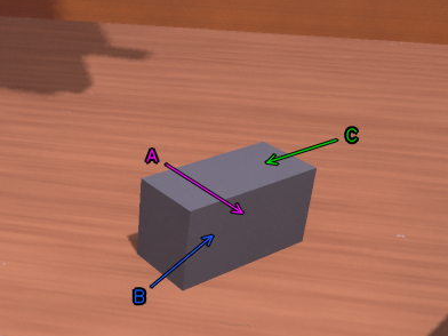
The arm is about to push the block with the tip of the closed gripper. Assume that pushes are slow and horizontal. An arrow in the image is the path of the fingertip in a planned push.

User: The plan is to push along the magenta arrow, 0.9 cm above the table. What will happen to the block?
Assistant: It slides, and turns clockwise by about 30° (seen from above).
